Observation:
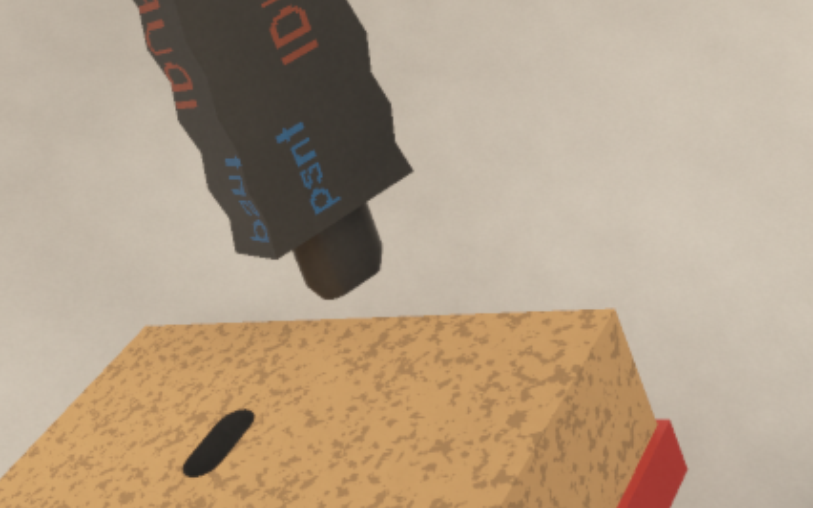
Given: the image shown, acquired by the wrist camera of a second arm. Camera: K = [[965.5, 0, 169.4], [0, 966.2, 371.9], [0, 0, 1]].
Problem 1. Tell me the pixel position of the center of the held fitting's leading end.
(351, 282)
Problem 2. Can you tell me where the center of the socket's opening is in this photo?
(218, 442)
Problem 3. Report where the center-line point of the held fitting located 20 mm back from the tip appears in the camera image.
(293, 133)
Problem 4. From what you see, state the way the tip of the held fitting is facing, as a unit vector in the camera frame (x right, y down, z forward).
[0.41, 0.83, 0.39]
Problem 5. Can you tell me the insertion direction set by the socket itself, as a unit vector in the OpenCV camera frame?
[0.49, 0.76, 0.43]
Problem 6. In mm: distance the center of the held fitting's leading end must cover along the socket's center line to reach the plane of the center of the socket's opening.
3.0 mm
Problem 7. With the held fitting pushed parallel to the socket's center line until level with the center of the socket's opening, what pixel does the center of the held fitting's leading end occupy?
(360, 301)
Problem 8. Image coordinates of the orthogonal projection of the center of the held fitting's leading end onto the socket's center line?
(206, 423)
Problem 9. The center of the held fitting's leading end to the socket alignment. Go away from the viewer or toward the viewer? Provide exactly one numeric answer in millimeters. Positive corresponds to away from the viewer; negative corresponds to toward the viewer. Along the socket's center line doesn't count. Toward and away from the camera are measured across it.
-13.2
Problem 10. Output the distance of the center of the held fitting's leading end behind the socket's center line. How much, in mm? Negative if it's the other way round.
13.2
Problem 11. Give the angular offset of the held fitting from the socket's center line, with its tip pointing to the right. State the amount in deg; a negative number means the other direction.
-6
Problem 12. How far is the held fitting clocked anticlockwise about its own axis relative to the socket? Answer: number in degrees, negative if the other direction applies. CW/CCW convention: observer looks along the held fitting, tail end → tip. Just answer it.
-17
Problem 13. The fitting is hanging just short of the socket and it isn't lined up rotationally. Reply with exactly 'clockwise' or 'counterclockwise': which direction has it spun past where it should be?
clockwise
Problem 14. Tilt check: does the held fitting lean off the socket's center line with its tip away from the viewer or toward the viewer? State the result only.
Toward
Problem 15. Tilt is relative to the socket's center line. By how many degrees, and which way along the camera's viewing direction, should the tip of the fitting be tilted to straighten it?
3° away from the camera
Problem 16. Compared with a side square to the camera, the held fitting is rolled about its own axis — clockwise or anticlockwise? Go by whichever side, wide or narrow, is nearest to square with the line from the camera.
Anticlockwise
